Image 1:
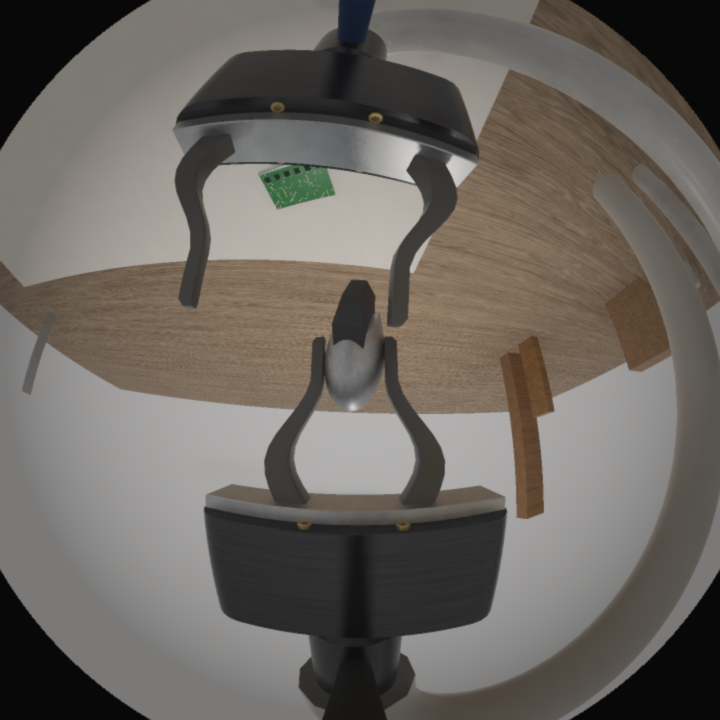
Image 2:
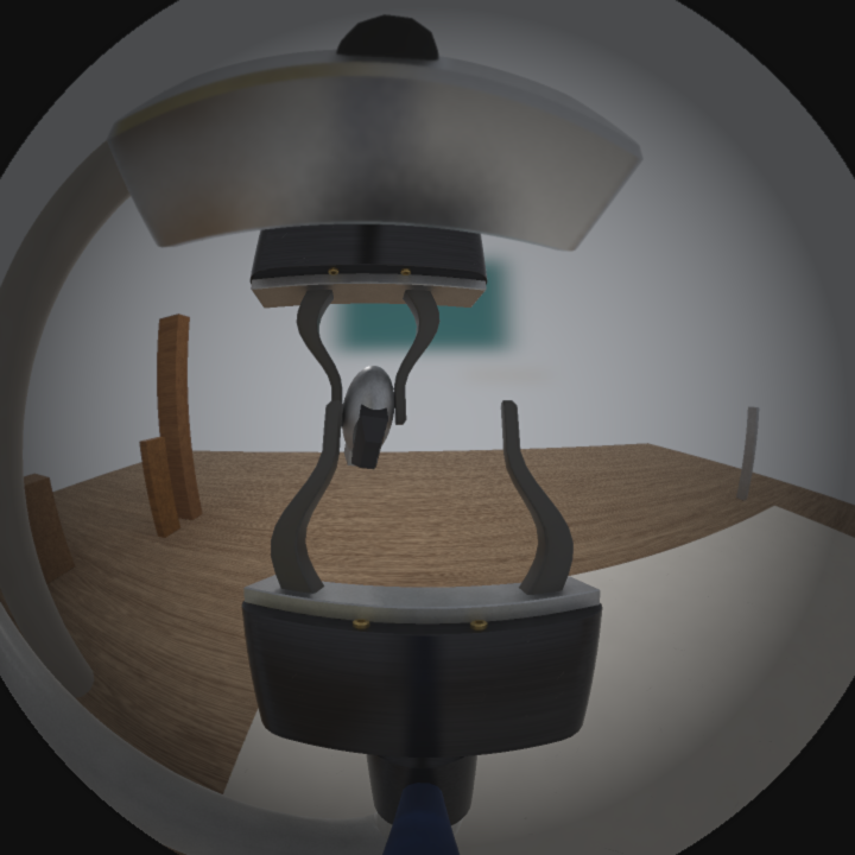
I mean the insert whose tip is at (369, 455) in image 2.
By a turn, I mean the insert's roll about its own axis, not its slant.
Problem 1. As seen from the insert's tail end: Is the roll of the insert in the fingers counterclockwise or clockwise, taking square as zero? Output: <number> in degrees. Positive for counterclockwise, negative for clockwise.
12

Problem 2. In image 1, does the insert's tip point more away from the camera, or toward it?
toward

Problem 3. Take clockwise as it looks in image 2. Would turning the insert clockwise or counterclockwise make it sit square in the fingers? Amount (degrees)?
counterclockwise, 12 degrees

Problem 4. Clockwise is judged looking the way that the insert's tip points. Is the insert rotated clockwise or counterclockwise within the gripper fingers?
counterclockwise

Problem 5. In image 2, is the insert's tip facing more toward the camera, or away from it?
toward
